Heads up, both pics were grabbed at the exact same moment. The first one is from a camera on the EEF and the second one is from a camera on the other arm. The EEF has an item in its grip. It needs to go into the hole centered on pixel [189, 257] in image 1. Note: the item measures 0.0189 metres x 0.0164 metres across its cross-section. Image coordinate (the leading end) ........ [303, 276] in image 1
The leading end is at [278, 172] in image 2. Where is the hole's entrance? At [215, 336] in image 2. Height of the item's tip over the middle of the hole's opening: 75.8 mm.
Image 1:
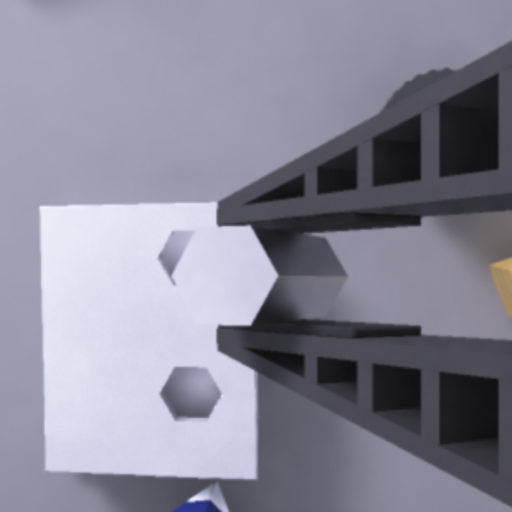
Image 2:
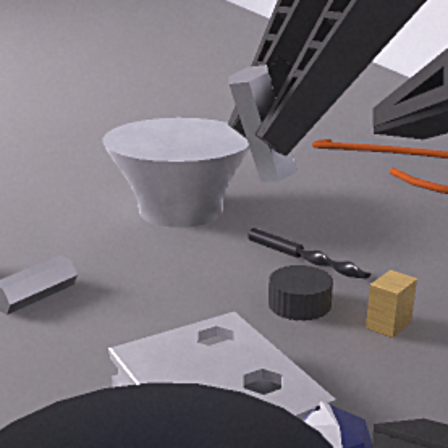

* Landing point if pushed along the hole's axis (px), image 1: [296, 261]
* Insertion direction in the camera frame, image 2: [-0.03, 0.88, 0.47]
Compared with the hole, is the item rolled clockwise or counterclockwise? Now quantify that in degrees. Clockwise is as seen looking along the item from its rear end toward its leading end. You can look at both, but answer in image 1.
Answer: 0°
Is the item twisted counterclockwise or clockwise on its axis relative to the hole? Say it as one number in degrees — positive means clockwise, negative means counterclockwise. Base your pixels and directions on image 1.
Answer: 0
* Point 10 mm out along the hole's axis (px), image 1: [185, 259]
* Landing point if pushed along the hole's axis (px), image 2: [274, 320]
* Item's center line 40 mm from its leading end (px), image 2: [251, 86]
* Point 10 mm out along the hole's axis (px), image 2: [215, 318]
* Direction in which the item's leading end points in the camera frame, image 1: [0.49, 0.00, 0.87]
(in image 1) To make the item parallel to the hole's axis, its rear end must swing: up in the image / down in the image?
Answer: Down
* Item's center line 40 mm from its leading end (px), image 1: [234, 275]
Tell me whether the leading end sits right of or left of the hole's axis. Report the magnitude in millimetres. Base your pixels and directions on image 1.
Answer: Right, 32 mm
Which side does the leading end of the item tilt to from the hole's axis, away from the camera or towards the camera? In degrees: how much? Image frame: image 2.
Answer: Away, 6°
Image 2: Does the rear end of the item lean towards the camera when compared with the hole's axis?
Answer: Yes
